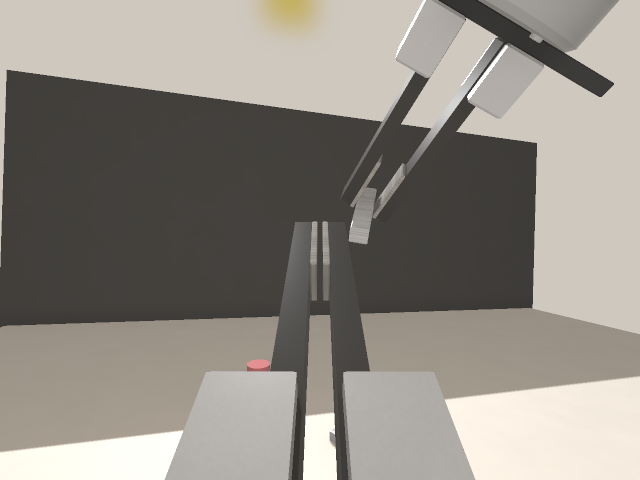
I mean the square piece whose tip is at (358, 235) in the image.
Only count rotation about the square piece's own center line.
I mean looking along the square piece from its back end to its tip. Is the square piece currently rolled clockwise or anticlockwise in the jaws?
clockwise
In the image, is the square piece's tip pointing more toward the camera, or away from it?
toward
